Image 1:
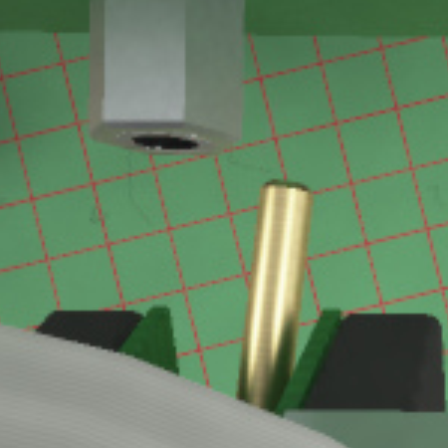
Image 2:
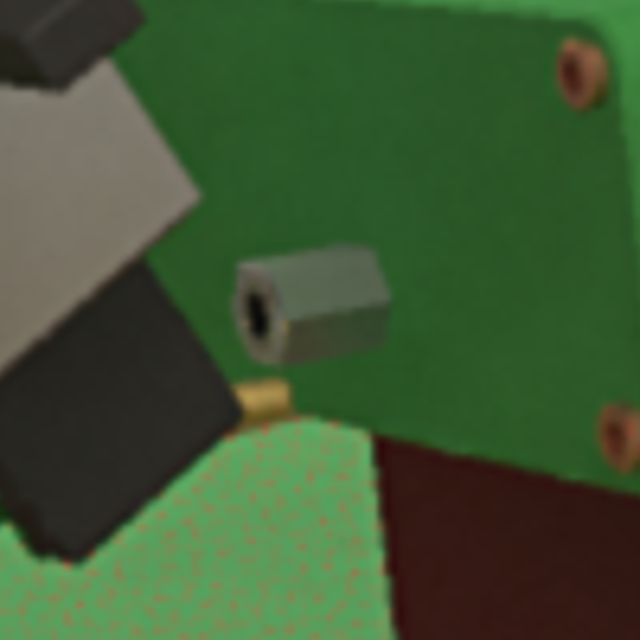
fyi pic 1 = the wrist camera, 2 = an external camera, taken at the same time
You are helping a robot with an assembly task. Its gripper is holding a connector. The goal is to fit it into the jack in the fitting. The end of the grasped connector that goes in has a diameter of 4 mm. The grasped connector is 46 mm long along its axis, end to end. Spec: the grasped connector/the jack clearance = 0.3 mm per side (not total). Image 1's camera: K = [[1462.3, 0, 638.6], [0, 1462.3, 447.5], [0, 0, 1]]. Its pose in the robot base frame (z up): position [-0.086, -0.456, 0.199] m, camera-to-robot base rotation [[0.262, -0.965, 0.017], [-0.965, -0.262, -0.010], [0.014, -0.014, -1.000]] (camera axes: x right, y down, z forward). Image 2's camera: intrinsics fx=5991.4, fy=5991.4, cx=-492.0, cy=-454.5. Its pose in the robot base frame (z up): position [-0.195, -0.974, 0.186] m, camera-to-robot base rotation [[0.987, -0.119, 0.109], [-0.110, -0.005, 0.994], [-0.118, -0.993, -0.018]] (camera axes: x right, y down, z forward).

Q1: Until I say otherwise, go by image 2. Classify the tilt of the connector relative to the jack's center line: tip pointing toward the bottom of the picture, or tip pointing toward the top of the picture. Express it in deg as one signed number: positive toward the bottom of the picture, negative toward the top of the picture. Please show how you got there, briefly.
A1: Tip at (287, 397)
10 mm back along its center line: (187, 414)
If it were straight, that would be at (192, 415)
The difference has a component of 2.2 px toward the top of the picture
At about 10.9 px/mm, that's 2.2 / 10.9 = 0.2 mm
Its rear end leans asin(0.2 / 10) = 1° that way, so its tip points toward the bottom of the picture
Answer: +1
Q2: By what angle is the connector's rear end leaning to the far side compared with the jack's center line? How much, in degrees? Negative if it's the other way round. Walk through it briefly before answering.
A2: If it were straight, the connector would be seen about 63° from end-on
It's seen about 69° from end-on
Its rear end leans 69 - 63 = 6° to the far side, so its tip points to the near side
Answer: +6
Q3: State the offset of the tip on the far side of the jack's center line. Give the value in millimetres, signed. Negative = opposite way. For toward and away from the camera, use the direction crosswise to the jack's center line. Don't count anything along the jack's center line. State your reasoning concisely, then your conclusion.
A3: Image 2: tip at (287, 397), jack at (257, 315)
Image 1: tip at (288, 184), jack at (165, 142)
Let g be the gap along the axis, d the offset away from image 2's camera, and s the offset downward in image 2
s ≈ 8.0 mm
In image 2 it looks -1.3 mm out along the axis: 0.89 g + 0.45 d = -1.3
In image 1 it looks 8.9 mm across the axis (right is positive): -0.88 d + 0.47 s = 8.9
Solving: g = 1.5 mm, d = -5.8 mm
Answer: -5.8
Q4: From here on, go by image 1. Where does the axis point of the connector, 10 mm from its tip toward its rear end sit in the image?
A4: (273, 314)
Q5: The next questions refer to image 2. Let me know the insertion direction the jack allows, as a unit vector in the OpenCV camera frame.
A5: [0.93, -0.12, 0.36]
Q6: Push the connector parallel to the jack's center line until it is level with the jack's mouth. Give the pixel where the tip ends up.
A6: (301, 395)
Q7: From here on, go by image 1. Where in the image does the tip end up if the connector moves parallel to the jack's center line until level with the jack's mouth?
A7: (288, 163)
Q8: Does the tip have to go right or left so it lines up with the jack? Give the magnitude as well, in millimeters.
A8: left, 8.7 mm
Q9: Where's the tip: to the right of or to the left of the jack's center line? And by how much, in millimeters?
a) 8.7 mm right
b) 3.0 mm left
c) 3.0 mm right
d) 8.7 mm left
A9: a
